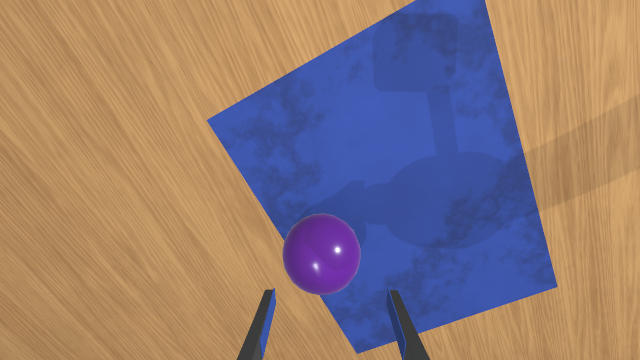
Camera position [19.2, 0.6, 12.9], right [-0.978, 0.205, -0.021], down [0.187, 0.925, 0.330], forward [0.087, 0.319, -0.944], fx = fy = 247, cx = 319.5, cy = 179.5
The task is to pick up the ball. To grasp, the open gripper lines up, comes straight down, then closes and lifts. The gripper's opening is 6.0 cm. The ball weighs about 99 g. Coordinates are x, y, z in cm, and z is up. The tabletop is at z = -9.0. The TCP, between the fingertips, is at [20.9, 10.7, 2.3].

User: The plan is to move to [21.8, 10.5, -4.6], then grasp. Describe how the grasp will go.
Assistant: It slips out as the fingers close.

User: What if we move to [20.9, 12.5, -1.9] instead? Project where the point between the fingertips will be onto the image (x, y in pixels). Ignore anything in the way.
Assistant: [334, 269]

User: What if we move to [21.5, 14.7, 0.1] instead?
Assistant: [333, 317]
